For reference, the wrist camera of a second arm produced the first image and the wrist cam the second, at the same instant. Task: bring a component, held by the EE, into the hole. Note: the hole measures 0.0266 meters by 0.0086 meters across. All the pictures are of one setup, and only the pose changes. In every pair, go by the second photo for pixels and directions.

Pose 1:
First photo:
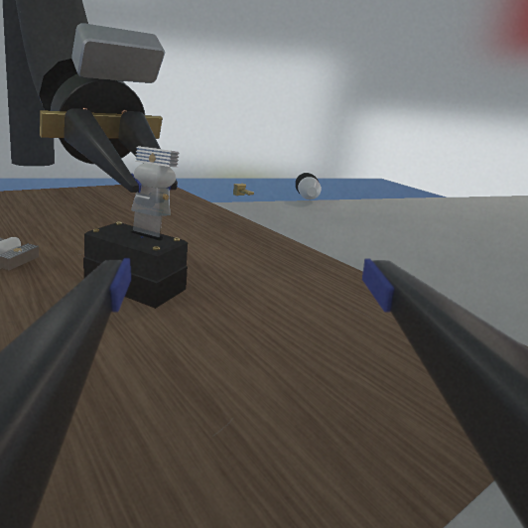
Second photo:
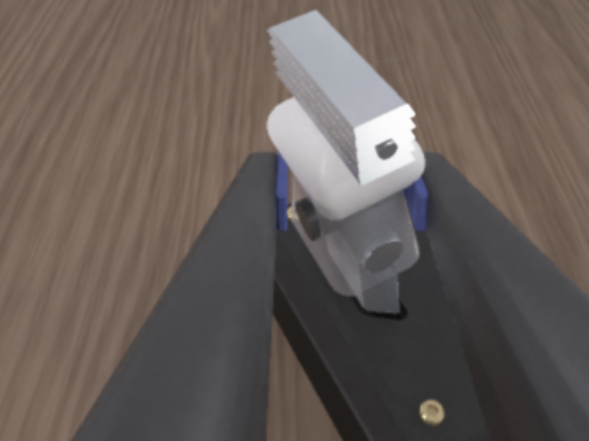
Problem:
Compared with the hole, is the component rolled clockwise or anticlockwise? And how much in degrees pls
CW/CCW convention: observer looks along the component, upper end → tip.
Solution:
Clockwise, 2°

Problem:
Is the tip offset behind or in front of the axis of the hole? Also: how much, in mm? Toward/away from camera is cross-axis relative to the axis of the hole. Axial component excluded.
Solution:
In front, 0.6 mm

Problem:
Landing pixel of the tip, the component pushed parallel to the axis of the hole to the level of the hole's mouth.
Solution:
(357, 276)

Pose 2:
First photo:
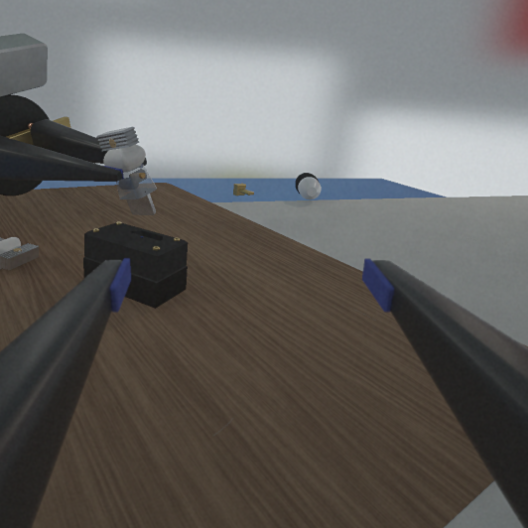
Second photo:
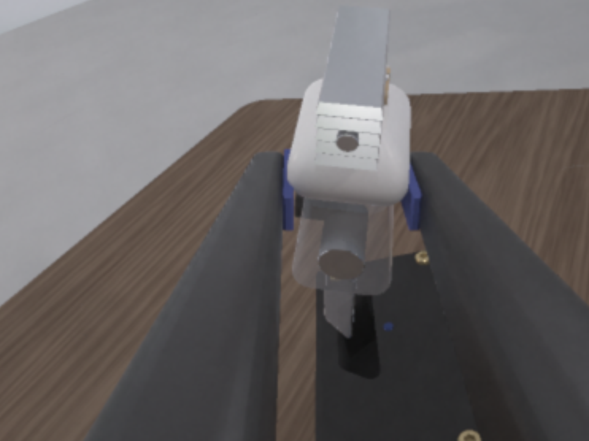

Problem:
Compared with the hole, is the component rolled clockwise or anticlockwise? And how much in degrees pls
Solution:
Clockwise, 9°

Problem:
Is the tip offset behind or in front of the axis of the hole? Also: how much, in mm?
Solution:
In front, 2.9 mm

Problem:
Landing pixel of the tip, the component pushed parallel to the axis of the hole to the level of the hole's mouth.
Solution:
(357, 342)

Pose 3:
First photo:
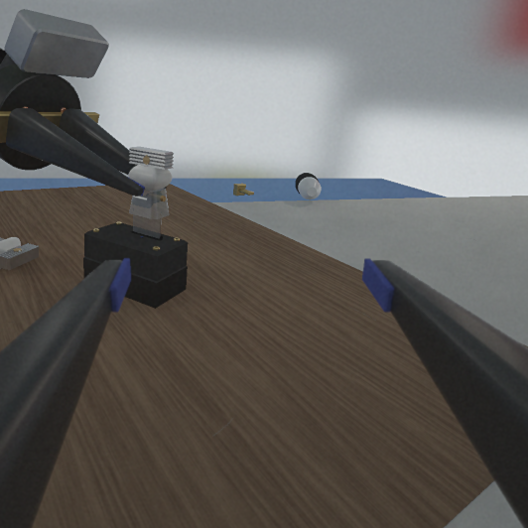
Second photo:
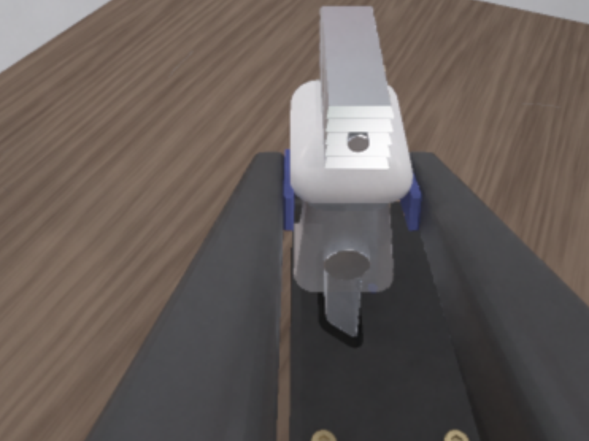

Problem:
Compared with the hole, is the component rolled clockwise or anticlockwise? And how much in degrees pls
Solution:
0°

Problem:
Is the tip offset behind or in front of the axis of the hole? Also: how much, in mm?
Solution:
0.0 mm

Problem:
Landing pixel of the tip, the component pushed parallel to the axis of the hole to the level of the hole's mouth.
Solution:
(338, 288)

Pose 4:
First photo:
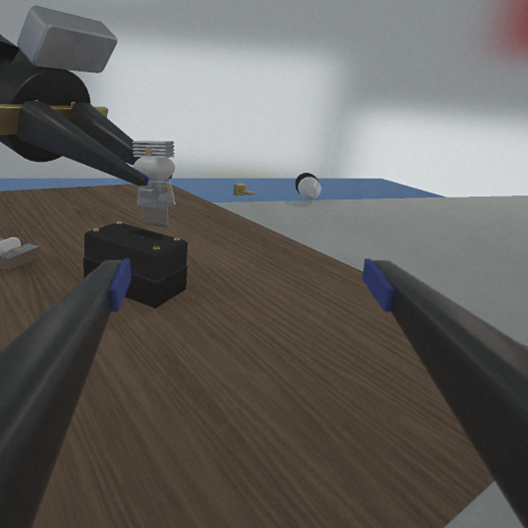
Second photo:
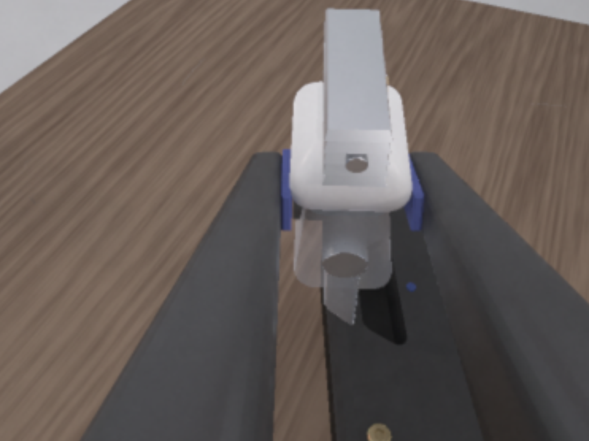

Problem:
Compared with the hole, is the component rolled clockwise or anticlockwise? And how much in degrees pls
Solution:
Clockwise, 4°

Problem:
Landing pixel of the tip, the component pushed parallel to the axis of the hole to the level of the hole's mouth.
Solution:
(337, 288)
